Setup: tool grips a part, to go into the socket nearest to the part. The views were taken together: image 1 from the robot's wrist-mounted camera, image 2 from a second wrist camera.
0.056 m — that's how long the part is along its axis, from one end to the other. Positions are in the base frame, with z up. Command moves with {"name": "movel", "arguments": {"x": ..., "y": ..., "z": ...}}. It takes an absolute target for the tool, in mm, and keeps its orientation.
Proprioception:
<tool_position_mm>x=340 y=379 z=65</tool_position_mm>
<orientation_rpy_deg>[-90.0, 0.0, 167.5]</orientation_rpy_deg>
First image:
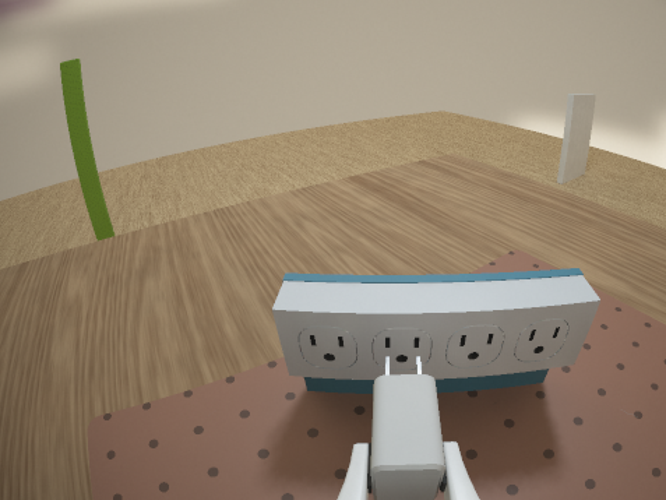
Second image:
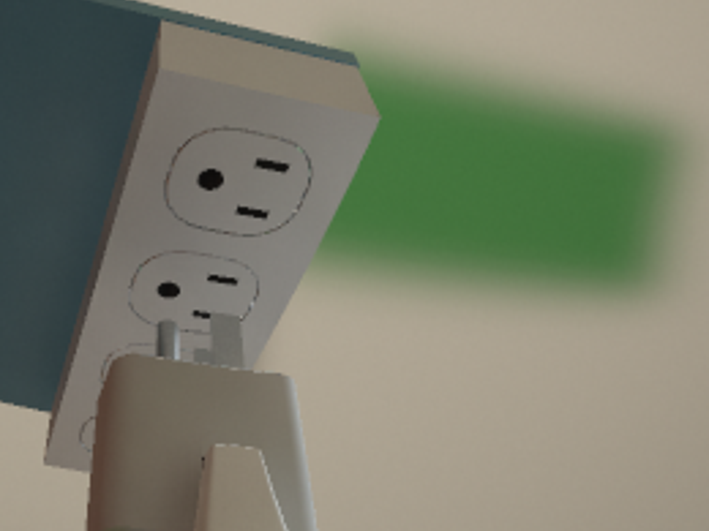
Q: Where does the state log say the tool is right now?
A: x=340 y=379 z=65
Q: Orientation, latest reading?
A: [-90.0, 0.0, 167.5]
